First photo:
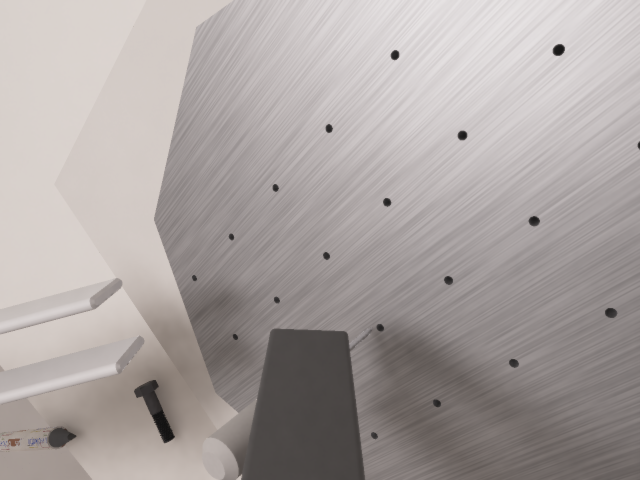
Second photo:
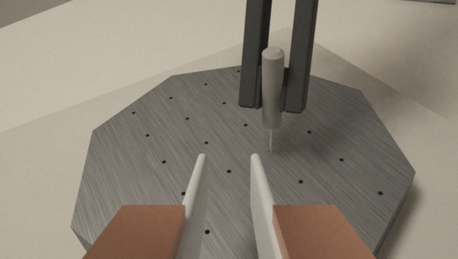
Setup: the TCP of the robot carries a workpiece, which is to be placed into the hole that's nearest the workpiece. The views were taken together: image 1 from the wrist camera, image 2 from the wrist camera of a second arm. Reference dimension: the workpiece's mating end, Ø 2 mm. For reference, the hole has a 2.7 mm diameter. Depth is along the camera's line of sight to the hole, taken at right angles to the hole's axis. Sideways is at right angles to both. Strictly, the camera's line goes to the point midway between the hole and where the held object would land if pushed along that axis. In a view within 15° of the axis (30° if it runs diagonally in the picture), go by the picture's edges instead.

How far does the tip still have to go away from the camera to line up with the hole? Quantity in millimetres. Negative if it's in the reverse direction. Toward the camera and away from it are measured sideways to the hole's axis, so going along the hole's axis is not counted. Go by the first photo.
-2

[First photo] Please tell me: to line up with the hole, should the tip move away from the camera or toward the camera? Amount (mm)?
2 mm toward

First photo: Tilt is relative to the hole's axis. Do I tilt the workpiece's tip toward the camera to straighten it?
No.
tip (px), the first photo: (372, 327)
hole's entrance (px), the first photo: (380, 327)
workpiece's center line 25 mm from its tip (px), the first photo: (332, 362)
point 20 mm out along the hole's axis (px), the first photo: (351, 353)
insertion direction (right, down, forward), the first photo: [0.52, -0.24, 0.82]
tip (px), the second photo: (271, 153)
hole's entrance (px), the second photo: (270, 150)
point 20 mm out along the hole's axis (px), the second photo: (270, 126)
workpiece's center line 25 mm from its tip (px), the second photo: (271, 123)
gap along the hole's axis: 0 mm
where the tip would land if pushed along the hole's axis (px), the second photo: (271, 154)
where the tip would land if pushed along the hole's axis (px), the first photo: (372, 327)
